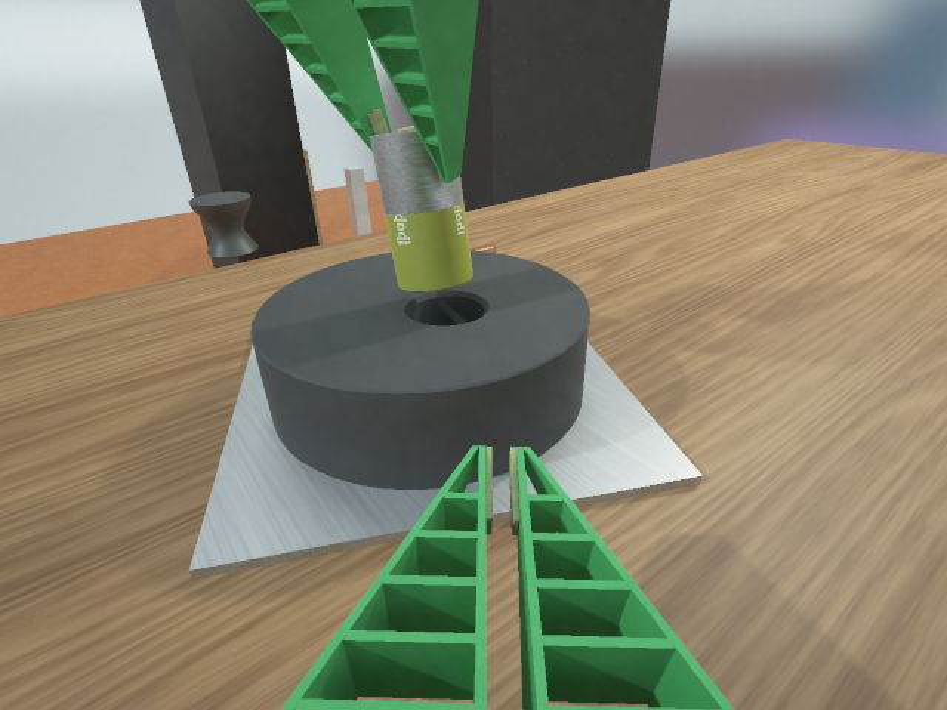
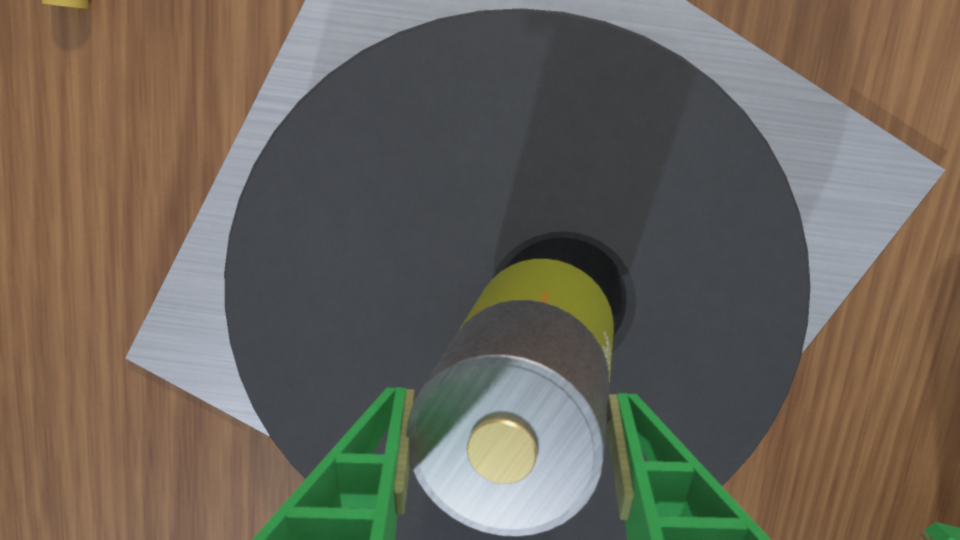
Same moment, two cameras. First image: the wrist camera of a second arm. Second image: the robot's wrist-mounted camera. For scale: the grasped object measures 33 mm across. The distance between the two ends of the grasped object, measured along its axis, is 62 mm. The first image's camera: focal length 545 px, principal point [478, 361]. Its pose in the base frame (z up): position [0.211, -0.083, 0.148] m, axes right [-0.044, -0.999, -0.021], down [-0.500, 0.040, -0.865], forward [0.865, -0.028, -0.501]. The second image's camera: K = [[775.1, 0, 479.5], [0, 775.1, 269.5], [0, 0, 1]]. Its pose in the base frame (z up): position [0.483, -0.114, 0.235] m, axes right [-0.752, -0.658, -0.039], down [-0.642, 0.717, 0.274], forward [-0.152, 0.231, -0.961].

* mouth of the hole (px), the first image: [447, 307]
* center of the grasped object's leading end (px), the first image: [435, 280]
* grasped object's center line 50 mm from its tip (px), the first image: [416, 159]
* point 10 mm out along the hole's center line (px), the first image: [446, 286]
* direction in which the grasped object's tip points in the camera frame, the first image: [0.12, 0.91, 0.40]
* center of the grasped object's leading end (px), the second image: [543, 325]
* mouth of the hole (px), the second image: [561, 303]
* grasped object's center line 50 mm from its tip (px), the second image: [512, 419]
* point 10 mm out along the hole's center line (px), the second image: [563, 317]
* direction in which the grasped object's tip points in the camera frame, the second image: [0.19, -0.27, 0.95]
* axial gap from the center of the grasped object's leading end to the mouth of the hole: 11.6 mm
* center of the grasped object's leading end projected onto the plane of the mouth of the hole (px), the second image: [541, 309]
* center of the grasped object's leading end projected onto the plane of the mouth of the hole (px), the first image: [437, 305]
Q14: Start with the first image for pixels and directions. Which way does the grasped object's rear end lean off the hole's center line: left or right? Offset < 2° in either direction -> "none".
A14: left
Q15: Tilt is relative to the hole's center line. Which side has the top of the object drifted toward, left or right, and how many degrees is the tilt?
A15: Left, 5°
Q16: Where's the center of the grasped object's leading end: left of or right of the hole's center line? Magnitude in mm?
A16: left, 4.3 mm
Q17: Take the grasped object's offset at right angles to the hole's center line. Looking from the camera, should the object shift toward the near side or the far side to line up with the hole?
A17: Near side
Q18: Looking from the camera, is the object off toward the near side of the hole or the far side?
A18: Far side
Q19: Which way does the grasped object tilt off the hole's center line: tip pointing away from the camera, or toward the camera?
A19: toward
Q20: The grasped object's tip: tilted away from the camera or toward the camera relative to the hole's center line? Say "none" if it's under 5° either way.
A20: toward
